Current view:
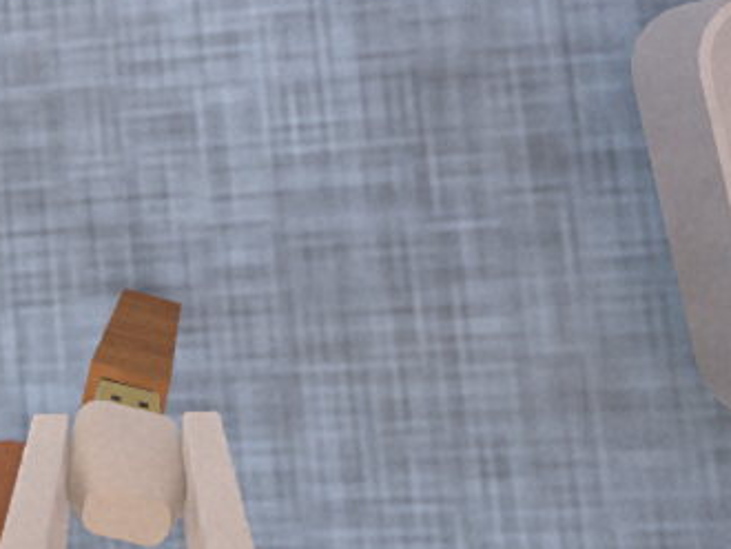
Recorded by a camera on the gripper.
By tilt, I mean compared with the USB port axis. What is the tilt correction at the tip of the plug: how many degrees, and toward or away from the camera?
2° away from the camera
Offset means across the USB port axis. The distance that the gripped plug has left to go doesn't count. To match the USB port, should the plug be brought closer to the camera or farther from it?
Farther
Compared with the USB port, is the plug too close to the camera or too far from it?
Too close
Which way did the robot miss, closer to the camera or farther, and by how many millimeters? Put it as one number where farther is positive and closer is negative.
-5 mm
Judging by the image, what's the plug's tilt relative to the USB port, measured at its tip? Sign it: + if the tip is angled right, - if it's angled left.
-8°
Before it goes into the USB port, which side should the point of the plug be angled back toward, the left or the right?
It should be angled back toward the right.
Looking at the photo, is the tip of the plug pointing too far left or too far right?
It's pointing too far left.
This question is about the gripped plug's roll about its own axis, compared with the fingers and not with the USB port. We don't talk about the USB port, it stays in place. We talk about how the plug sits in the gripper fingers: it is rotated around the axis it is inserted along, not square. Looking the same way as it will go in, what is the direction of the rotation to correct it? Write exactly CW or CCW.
CCW
